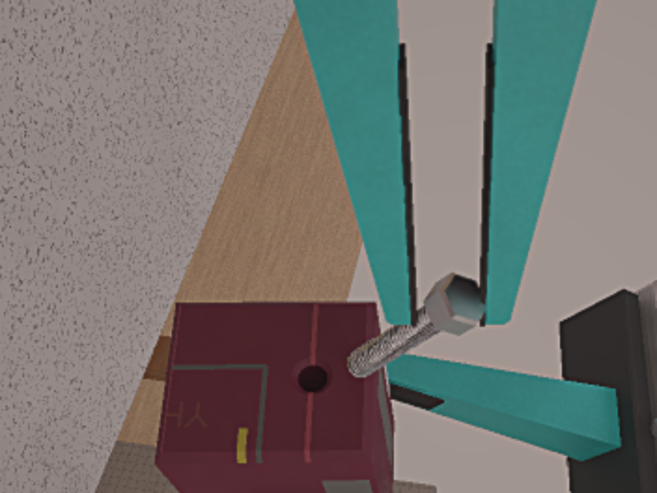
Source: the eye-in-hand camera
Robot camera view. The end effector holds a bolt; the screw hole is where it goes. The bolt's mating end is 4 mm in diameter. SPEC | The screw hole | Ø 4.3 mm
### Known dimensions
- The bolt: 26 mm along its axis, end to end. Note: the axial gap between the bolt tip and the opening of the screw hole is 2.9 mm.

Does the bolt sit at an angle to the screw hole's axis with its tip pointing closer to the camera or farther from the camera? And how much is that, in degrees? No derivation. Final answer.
14° farther
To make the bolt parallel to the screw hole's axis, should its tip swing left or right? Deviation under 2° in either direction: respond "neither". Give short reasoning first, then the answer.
Tip at [358, 364]
20 mm back along its center line: [437, 315]
If it were straight, that would be at [343, 293]
The difference has a component of 86.7 px right
At about 8.11 px/mm, that's 86.7 / 8.11 = 10.7 mm
Its back end leans asin(10.7 / 20) = 32° that way, so its tip points left
=> right
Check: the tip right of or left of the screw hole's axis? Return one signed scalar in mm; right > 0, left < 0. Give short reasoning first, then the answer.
Tip at [358, 364], screw hole at [311, 376]
Gap along the axis ≈ 2.9 mm
Pushed straight in, it lands at [360, 373]
Its miss has a component of 47.2 px right
Scale that way ≈ 7.02 px/mm
Offset = 47.2 / 7.02 = 6.7 mm
=> 6.7
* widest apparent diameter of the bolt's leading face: 27 px
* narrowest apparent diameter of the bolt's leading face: 22 px
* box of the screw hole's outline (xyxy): [296, 362, 327, 389]
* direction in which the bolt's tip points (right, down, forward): [-0.59, 0.30, 0.75]
